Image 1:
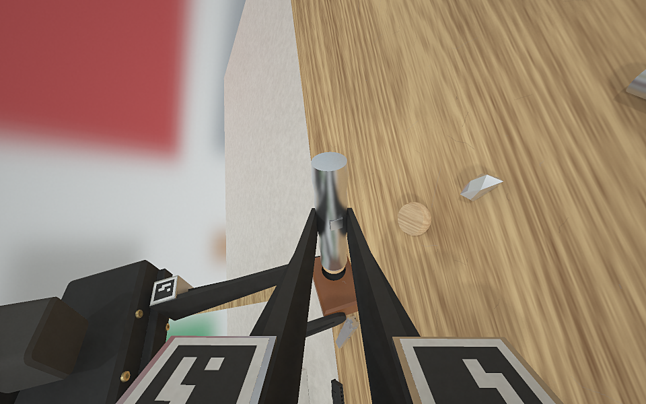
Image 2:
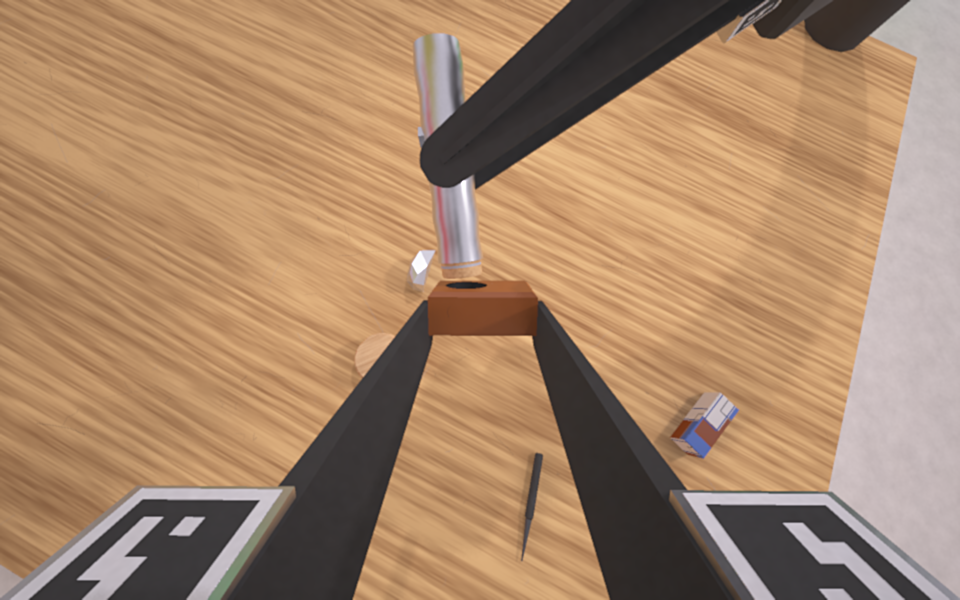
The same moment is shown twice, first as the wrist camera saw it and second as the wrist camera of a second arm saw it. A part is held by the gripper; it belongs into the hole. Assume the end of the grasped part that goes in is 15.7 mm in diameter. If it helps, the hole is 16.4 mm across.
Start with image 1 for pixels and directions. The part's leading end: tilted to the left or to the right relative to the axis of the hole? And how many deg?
1° right
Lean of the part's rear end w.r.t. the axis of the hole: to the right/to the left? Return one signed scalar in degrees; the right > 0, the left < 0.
-1
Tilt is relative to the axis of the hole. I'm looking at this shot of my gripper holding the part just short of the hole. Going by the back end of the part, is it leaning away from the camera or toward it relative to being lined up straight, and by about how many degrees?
Away from the camera, 6°
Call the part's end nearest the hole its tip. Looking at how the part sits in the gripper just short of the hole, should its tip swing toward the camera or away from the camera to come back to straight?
Its tip should swing 6° away from the camera.
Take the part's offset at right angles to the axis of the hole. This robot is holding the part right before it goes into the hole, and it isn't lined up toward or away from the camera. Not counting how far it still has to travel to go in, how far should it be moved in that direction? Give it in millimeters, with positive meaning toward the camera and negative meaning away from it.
+2 mm
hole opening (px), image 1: (333, 269)
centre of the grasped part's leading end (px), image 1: (333, 264)
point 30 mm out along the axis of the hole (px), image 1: (333, 245)
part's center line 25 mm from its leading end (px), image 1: (332, 240)
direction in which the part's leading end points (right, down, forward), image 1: [0.06, 0.75, 0.66]
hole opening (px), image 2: (466, 285)
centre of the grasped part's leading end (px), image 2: (462, 275)
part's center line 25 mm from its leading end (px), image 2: (454, 210)
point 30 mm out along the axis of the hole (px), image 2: (466, 206)
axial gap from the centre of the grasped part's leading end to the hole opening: 4 mm
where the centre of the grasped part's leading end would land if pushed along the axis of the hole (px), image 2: (462, 284)
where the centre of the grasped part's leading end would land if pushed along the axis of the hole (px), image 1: (334, 266)
